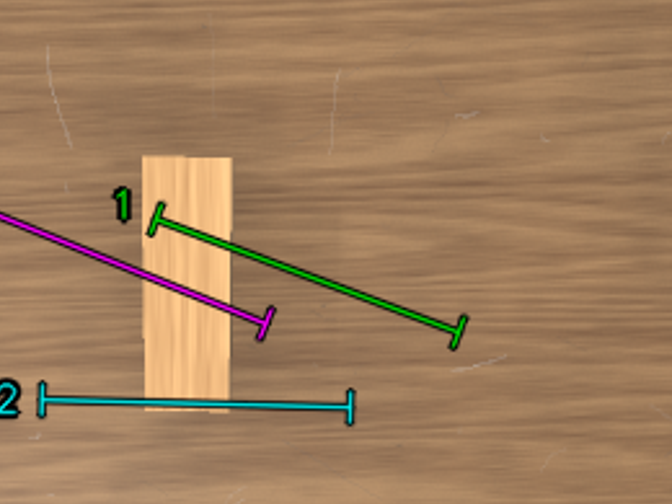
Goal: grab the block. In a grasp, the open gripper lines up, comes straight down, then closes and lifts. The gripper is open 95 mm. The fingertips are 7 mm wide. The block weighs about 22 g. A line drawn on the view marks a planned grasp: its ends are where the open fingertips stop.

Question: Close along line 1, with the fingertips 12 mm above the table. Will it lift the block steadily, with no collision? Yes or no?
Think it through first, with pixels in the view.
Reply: Open fingertips: [156, 219] and [458, 332]
Way in: a finger hits the block at [143, 227].
Answer: No
